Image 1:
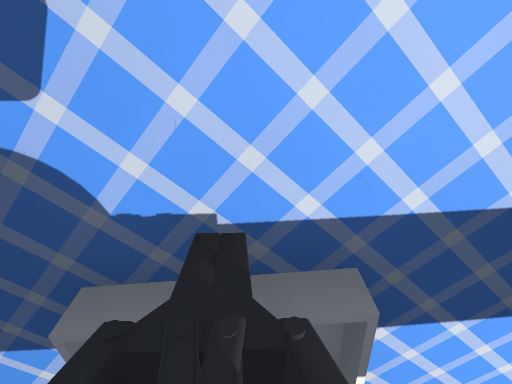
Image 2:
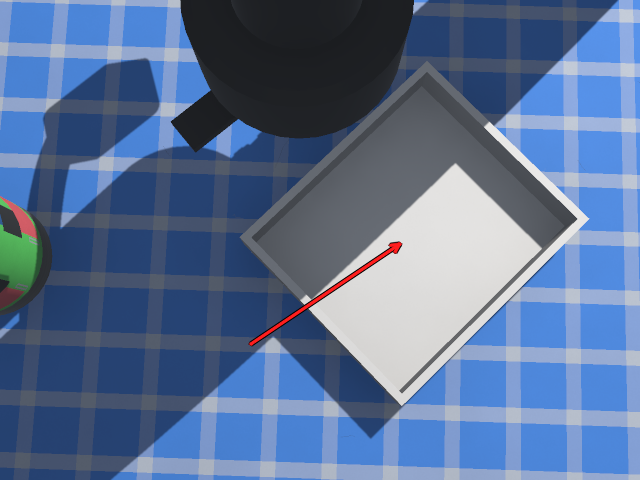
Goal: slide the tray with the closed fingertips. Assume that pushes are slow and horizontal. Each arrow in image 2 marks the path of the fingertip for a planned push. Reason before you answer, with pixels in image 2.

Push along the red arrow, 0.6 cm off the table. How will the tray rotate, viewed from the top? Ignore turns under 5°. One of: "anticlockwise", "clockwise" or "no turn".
Center of mass: (410, 233)
Path: (250, 343) to (399, 244)
Looking along the push, its line passes 0.1 cm right of the center of mass.
That leaves almost no lever to turn it.
Answer: no turn
